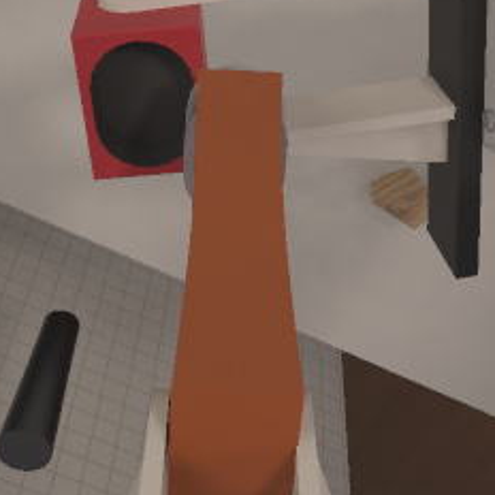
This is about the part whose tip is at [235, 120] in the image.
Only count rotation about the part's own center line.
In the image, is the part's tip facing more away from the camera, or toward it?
Away
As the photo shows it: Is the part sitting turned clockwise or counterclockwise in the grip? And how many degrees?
Clockwise, 3°
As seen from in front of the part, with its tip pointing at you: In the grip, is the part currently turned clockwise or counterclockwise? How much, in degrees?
Counterclockwise, 3°
